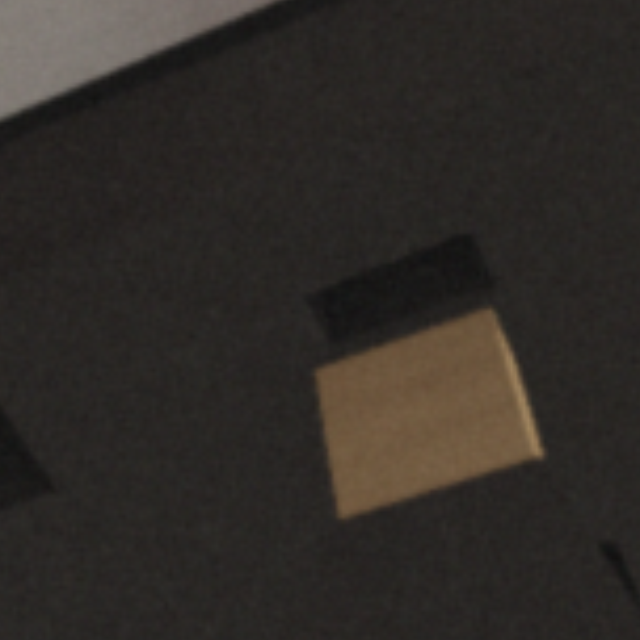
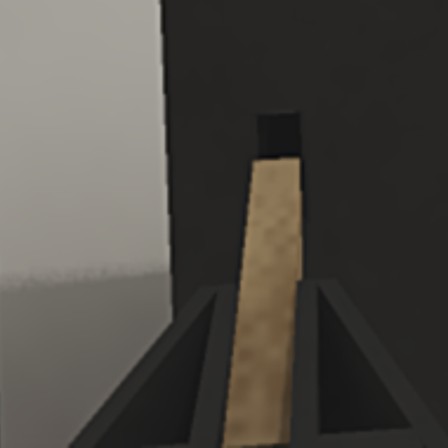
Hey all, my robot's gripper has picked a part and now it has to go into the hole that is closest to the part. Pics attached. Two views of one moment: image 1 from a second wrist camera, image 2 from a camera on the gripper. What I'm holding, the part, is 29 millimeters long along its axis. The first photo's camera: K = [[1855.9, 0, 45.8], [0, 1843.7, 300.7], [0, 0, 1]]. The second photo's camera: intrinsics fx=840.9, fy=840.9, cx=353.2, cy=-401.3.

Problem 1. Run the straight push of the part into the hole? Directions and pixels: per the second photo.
Yes. It's lined up and straight, so slide it straight in.
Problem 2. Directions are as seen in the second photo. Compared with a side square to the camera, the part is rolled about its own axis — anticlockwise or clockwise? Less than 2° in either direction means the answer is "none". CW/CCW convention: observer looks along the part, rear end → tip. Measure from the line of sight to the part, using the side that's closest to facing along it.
Anticlockwise
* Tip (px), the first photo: (414, 365)
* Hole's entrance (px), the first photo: (399, 295)
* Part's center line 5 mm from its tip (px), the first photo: (426, 419)
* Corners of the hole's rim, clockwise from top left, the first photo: (302, 300), (472, 236), (497, 290), (330, 351)
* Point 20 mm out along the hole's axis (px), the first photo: (447, 514)
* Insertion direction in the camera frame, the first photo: [0.02, -0.61, 0.80]
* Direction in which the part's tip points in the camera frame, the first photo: [0.01, -0.60, 0.80]
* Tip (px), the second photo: (278, 216)
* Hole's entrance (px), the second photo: (280, 169)
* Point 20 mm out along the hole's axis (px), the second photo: (270, 325)
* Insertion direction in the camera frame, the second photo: [-0.05, 0.02, 1.00]
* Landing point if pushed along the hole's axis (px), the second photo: (280, 170)
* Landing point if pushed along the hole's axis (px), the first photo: (398, 296)
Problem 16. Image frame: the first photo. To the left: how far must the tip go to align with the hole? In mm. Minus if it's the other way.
-0.1
